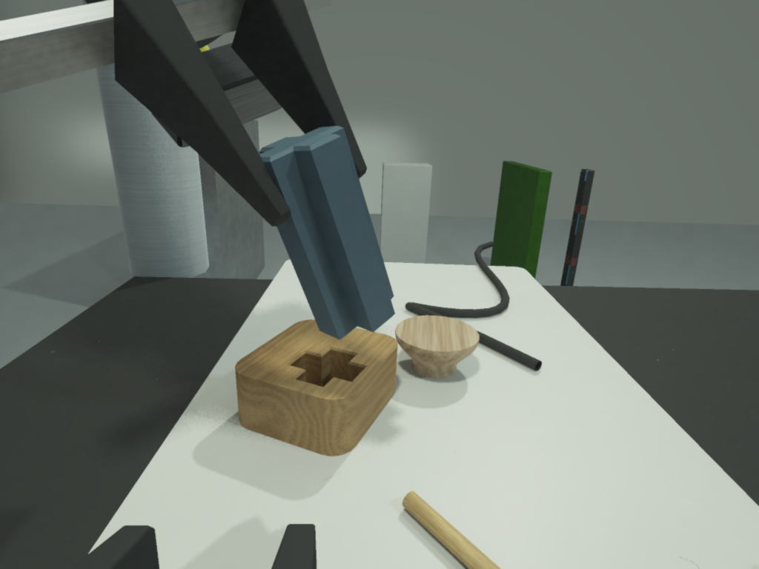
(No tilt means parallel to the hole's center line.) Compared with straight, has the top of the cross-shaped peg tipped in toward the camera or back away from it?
It has tipped 9.1 degrees in toward the camera.

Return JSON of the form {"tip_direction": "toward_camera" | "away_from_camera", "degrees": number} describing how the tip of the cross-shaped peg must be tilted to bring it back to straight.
{"tip_direction": "toward_camera", "degrees": 9.1}

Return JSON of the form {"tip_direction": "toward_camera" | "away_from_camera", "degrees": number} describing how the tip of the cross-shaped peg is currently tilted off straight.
{"tip_direction": "away_from_camera", "degrees": 9.1}

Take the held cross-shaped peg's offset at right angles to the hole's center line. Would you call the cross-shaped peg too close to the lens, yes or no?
Yes

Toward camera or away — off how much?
21.1 mm toward the camera.

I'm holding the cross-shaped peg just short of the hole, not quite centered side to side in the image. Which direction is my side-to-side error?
Rightward.

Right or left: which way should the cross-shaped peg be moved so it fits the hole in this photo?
left

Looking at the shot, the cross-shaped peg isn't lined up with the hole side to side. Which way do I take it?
Left

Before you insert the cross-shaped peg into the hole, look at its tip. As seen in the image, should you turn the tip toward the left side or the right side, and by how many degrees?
The left side, 18.0 degrees

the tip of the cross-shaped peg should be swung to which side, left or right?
left

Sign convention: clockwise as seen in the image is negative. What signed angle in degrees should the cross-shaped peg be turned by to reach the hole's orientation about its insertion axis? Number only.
22.7

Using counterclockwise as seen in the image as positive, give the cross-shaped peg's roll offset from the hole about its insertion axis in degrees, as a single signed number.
-22.7

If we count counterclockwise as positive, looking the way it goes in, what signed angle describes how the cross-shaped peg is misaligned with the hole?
-22.7°
